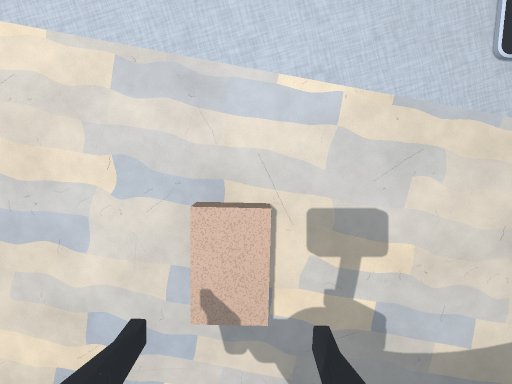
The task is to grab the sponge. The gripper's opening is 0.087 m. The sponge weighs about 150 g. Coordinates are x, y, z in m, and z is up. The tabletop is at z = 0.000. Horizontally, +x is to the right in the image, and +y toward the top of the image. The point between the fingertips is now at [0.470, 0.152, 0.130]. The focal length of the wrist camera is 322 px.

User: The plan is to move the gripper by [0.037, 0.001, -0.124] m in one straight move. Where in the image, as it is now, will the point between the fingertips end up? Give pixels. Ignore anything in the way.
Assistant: [281, 258]

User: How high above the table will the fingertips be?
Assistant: 0.005 m

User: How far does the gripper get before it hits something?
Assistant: About 0.106 m

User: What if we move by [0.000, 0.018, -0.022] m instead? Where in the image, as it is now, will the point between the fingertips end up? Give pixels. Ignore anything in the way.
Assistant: [232, 285]

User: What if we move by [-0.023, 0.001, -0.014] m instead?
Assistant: [190, 319]

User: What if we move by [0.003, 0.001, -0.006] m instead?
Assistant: [235, 326]

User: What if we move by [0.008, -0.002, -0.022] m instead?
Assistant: [245, 316]

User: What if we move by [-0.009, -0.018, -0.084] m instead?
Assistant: [227, 298]

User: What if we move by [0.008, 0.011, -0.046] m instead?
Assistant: [247, 281]
